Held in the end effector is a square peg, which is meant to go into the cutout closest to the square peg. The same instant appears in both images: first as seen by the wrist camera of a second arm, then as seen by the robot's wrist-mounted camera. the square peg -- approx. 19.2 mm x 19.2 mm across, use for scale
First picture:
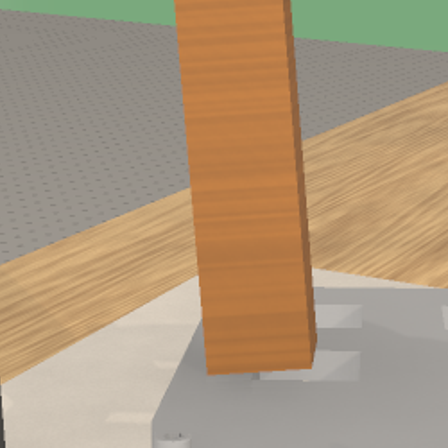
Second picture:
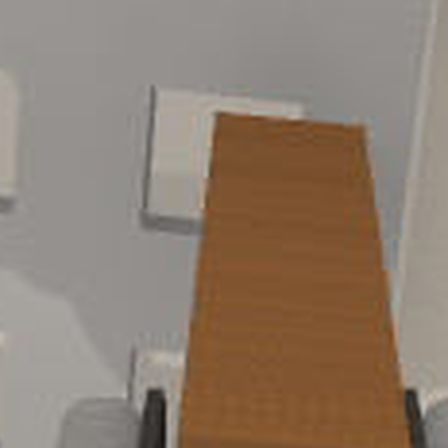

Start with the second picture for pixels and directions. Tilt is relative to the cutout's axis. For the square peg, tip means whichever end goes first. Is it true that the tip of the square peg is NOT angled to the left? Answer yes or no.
no

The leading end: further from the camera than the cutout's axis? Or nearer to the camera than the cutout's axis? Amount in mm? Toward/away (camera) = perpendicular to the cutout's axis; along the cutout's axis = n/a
0.0 mm
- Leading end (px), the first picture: (264, 357)
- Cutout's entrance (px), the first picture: (307, 364)
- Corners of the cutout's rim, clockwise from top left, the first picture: (259, 349), (360, 351), (359, 381), (250, 379)
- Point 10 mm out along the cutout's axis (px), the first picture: (307, 313)
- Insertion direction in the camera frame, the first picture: [-0.01, 0.99, 0.13]
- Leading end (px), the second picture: (282, 189)
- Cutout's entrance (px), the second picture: (220, 168)
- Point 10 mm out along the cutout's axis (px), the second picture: (211, 193)
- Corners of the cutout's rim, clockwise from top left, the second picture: (151, 87), (302, 105), (287, 247), (140, 229)
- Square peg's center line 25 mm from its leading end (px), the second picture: (282, 262)
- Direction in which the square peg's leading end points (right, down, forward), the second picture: [0.00, -0.29, 0.96]
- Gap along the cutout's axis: 0.9 mm
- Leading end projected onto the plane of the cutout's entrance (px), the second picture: (282, 186)
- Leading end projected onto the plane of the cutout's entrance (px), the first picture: (264, 361)

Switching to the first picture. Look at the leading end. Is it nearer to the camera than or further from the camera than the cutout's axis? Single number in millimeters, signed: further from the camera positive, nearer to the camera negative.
2.1

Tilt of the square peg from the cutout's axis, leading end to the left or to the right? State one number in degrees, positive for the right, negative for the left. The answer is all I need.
5

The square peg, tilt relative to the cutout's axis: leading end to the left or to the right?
Right
